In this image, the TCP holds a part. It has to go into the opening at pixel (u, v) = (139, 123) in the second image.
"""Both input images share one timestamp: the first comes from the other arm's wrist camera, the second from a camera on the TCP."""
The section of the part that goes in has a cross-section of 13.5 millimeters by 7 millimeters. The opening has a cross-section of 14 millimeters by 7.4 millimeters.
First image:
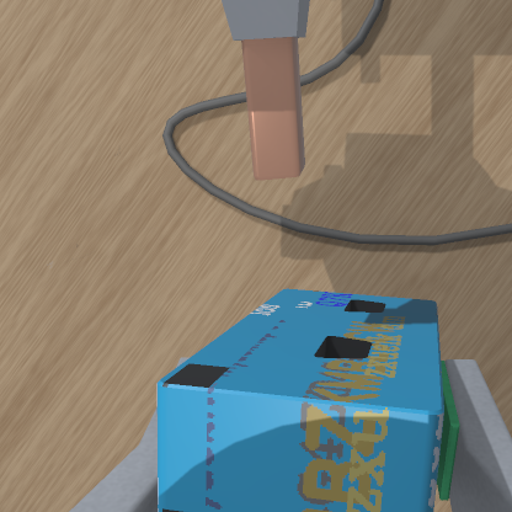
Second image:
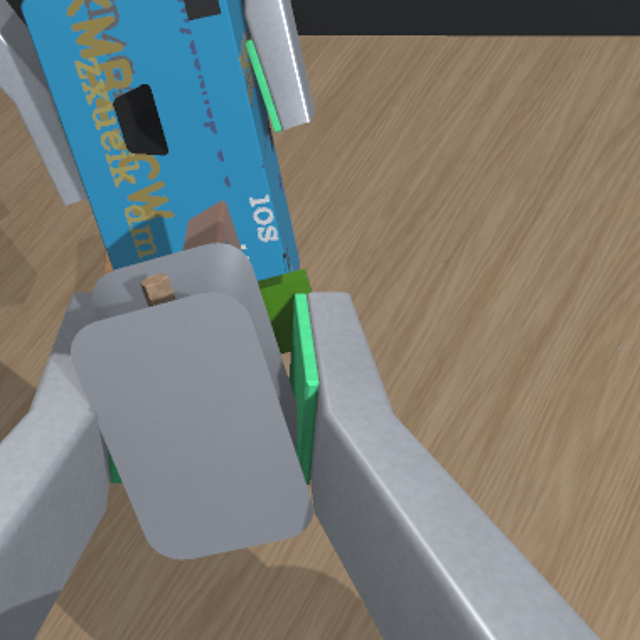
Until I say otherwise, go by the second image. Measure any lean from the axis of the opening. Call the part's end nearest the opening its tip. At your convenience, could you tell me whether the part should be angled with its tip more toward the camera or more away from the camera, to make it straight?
Toward

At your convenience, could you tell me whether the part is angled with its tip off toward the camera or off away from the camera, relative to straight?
Away

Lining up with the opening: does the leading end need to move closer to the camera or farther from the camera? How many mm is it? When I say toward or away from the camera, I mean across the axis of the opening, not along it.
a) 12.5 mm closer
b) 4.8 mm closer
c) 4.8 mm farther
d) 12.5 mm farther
b

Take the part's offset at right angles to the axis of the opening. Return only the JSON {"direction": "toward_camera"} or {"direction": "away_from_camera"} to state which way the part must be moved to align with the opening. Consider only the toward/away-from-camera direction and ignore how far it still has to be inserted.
{"direction": "toward_camera"}

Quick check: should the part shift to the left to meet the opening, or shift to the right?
It should shift to the left.

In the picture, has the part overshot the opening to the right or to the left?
It has overshot to the right.
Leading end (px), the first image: (281, 172)
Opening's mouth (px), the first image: (345, 347)
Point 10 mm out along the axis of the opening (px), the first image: (349, 280)
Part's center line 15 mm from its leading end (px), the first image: (273, 70)
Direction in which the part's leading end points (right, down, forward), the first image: [0.06, 0.91, 0.40]
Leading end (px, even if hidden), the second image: (217, 243)
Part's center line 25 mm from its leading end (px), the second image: (209, 311)
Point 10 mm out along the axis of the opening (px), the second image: (131, 149)
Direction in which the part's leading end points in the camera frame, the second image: [0.09, -0.41, 0.91]
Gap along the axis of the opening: 24.7 mm
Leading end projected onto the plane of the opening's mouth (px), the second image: (228, 169)
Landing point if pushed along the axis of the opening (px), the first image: (275, 323)

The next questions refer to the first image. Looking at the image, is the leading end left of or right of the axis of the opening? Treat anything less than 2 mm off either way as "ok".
Left

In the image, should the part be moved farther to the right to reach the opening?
Yes
